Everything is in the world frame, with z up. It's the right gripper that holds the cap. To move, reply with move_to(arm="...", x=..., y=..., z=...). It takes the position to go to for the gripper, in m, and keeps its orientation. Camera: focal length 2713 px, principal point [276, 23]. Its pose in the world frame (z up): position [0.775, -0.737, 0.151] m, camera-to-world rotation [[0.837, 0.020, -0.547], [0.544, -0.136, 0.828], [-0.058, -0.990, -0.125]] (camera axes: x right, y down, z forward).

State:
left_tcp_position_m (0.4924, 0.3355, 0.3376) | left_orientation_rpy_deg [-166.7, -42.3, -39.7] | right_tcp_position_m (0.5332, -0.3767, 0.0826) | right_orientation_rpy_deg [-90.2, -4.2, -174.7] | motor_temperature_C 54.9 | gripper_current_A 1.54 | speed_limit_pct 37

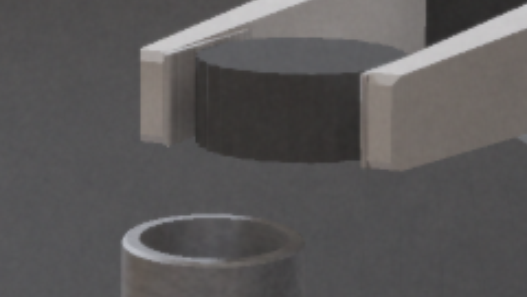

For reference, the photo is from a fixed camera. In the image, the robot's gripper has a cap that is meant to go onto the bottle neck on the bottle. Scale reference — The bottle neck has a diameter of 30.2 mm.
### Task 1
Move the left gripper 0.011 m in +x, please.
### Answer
move_to(arm="left", x=0.5034, y=0.3355, z=0.3376)
